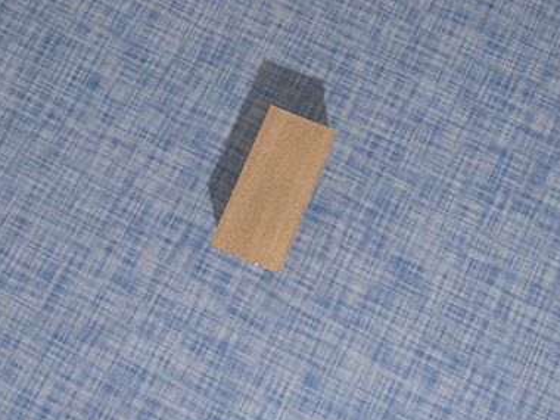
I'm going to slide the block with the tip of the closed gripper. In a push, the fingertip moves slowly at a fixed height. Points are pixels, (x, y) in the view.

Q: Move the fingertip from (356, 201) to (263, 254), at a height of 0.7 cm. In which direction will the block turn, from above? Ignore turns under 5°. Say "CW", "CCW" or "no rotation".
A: CW

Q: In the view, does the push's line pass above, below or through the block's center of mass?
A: Below it

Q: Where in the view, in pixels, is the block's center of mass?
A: (275, 192)
